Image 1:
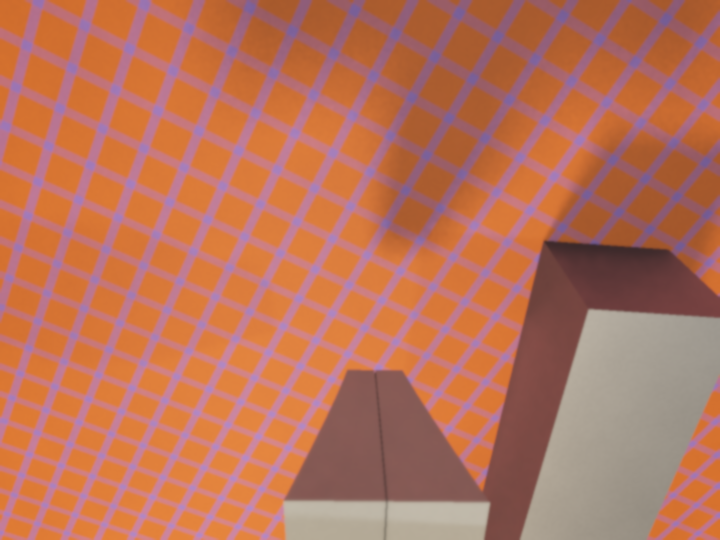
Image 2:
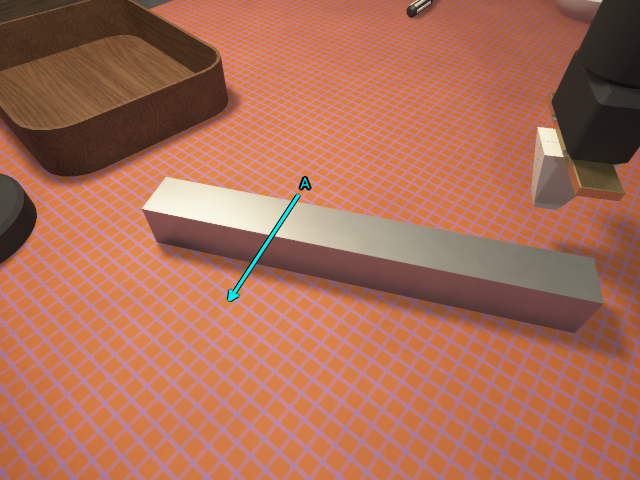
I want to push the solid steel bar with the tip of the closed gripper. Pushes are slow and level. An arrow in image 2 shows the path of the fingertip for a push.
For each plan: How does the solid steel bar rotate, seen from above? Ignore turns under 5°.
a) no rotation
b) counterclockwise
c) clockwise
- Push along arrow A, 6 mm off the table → b
